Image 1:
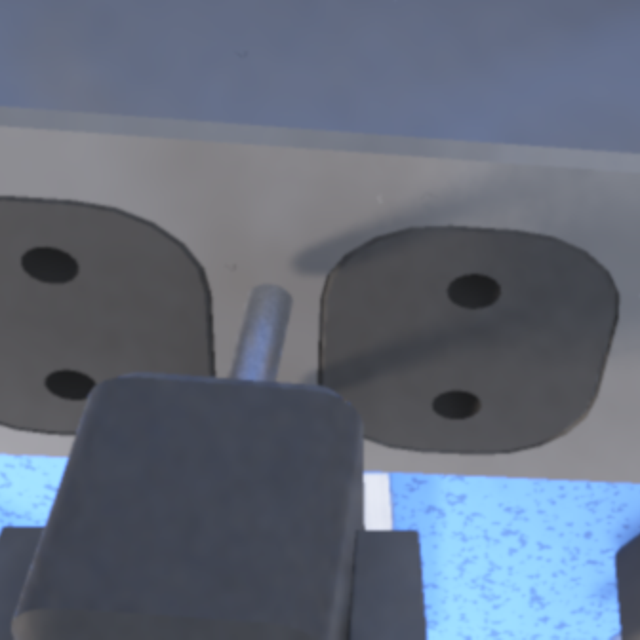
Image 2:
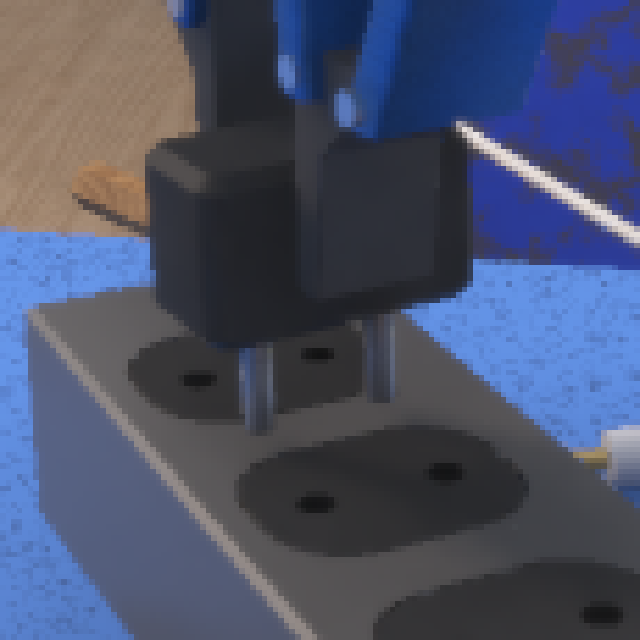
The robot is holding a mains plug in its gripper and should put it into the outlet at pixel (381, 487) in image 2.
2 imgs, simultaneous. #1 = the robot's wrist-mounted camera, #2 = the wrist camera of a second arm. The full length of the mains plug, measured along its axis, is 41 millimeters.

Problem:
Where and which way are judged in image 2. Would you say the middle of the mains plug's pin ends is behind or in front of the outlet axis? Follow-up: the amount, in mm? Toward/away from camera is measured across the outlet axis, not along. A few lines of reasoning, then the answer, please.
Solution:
Image 2: tip at (321, 414), outlet at (381, 487)
Image 1: tip at (276, 356), outlet at (464, 351)
Let g be the gap along the axis, d the offset away from image 2's camera, and s the offset to the right in image 2
s ≈ -7.9 mm
In image 2 it looks 10.4 mm out along the axis: 0.87 g + 0.49 d + 0.01 s = 10.4
In image 1 it looks -19.0 mm across the axis (right is positive): -0.86 d + 0.51 s = -19.0
Solving: g = 2.2 mm, d = 17.4 mm
So: 17.4 mm behind
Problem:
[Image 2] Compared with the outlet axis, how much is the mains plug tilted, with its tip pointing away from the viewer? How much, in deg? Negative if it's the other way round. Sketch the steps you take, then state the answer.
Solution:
Tip at (321, 414)
10 mm back along its center line: (317, 347)
If it were straight, that would be at (320, 349)
The difference has a component of 1.9 px away from the viewer
At about 3.17 px/mm, that's 1.9 / 3.17 = 0.6 mm
Its tail end leans asin(0.6 / 10) = 3° that way, so its tip points toward the viewer
So: -3
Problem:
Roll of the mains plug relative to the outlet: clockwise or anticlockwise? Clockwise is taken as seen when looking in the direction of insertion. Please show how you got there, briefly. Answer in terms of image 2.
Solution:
Across its tip, its midline runs from (247, 433) to (394, 395)
Matched to the outlet, that would run from (245, 431) to (396, 396)
So it's rolled about 3° anticlockwise
So: anticlockwise
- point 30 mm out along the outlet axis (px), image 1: (463, 620)
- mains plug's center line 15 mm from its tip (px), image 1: (248, 483)
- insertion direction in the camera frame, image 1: [-0.03, -0.69, 0.72]
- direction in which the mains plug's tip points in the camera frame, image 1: [0.04, -0.69, 0.72]
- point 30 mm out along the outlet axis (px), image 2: (379, 283)
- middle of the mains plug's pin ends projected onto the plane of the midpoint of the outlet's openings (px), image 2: (322, 428)
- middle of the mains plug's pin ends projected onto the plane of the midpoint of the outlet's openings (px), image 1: (279, 339)
